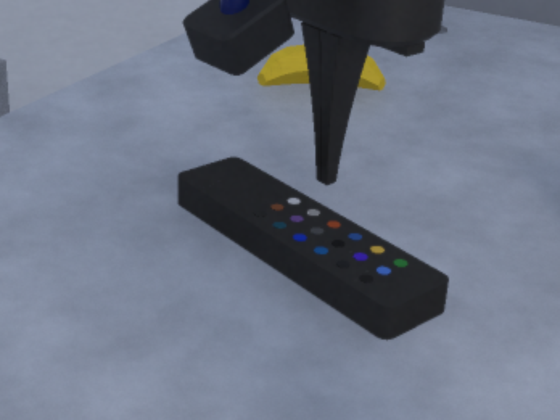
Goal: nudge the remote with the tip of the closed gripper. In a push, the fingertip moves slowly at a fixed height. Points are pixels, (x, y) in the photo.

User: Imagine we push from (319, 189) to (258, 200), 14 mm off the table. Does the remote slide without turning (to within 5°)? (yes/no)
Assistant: no
